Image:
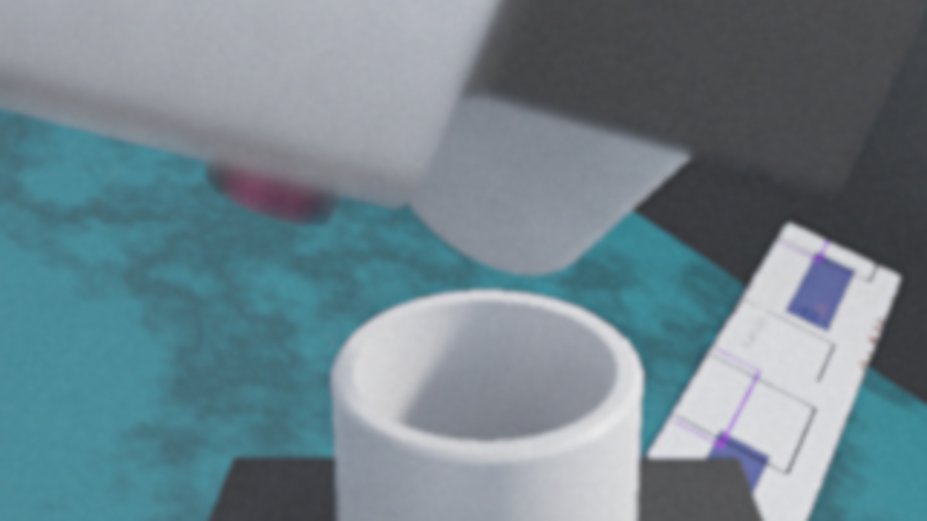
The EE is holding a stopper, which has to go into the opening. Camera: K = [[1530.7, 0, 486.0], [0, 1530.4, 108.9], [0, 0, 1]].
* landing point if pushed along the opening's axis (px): (488, 365)
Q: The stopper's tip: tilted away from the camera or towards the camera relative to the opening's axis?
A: away
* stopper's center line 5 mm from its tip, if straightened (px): (488, 112)
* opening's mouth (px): (486, 365)
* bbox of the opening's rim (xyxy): [354, 300, 618, 442]
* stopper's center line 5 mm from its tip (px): (526, 133)
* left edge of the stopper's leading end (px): (386, 139)
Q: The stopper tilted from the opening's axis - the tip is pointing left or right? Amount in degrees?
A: left, 30°
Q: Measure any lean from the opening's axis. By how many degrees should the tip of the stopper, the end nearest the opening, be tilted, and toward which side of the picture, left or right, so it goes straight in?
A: 30° to the right
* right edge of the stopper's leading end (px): (585, 222)
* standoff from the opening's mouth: 14.3 mm
